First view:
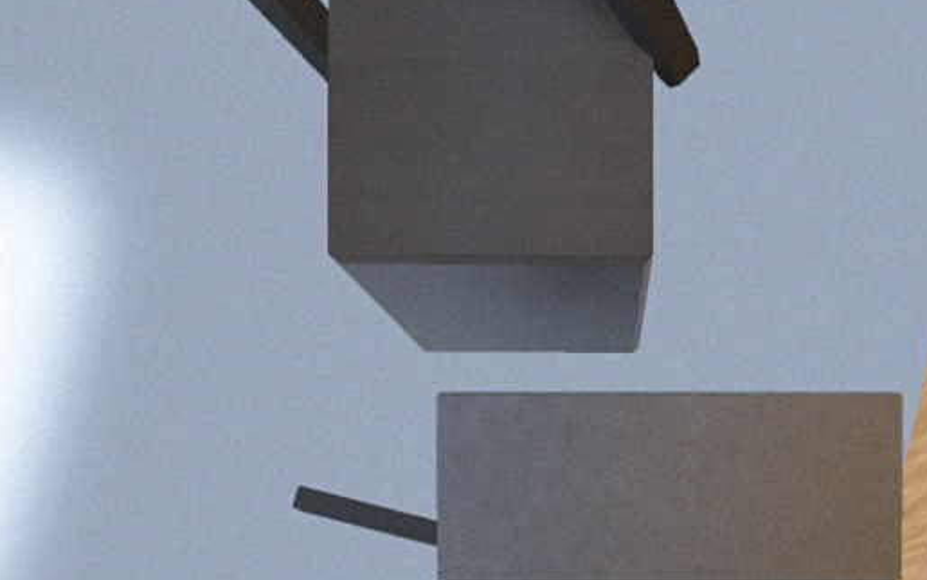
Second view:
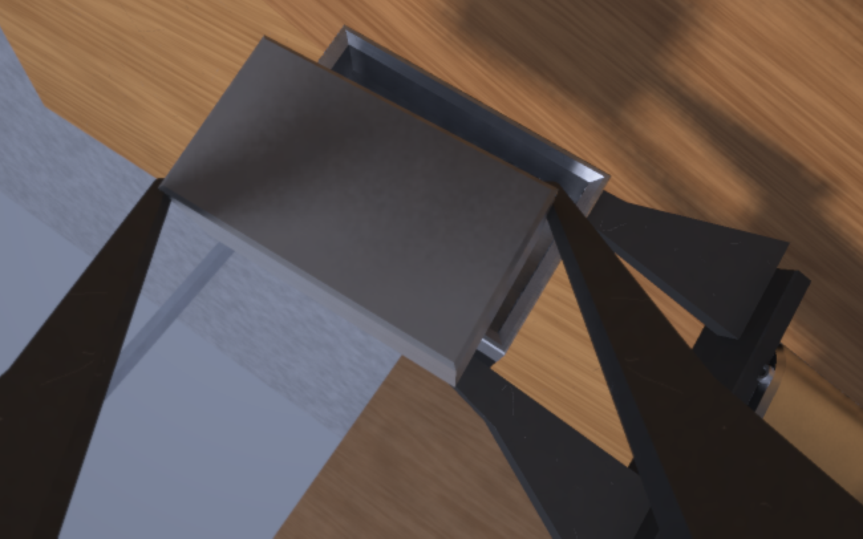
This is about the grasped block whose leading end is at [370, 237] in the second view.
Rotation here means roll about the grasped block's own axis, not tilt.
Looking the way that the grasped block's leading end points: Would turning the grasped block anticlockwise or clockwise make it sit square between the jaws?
anticlockwise
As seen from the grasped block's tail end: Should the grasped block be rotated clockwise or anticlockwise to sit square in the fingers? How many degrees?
anticlockwise, 31°
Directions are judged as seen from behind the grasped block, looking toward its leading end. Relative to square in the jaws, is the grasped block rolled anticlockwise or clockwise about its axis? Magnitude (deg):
clockwise, 31°
